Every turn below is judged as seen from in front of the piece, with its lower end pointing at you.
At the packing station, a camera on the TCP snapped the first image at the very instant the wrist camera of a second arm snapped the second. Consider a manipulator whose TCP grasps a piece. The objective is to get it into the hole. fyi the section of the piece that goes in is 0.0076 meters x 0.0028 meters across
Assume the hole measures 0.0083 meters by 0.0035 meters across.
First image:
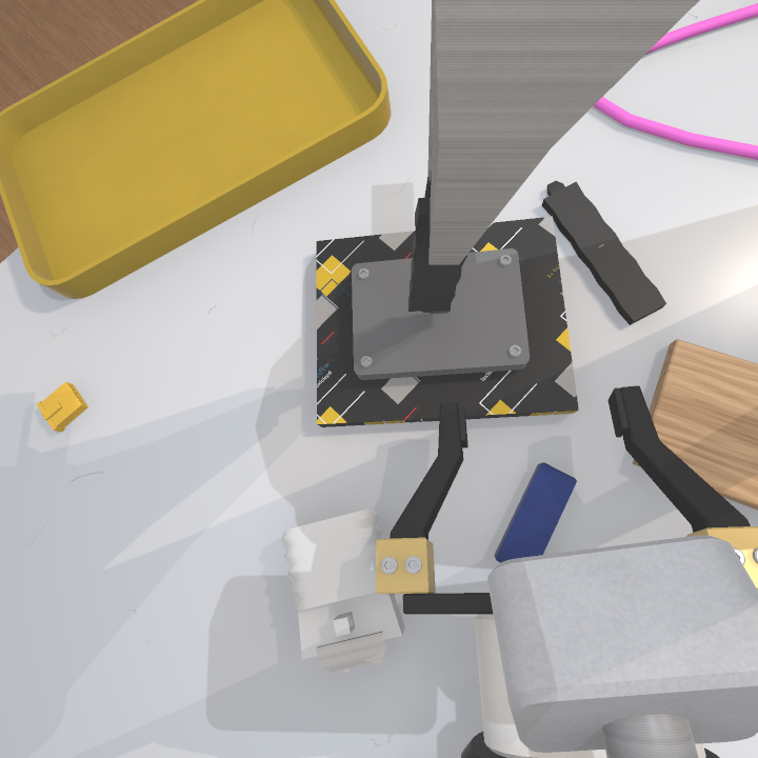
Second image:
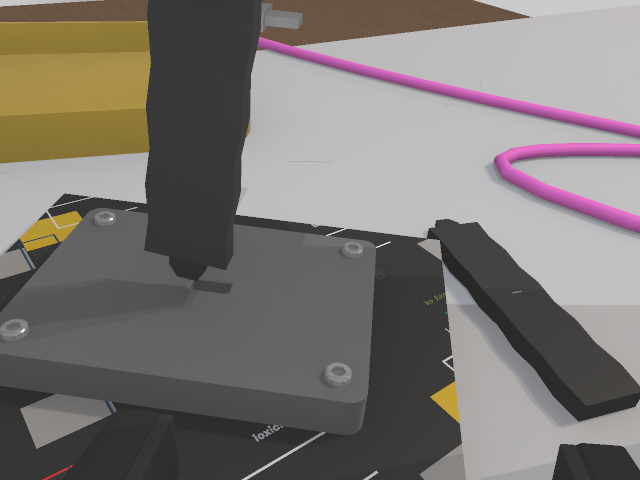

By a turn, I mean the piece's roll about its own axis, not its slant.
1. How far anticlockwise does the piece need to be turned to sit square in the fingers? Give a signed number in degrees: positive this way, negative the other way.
0

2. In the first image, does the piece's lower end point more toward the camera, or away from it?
Away
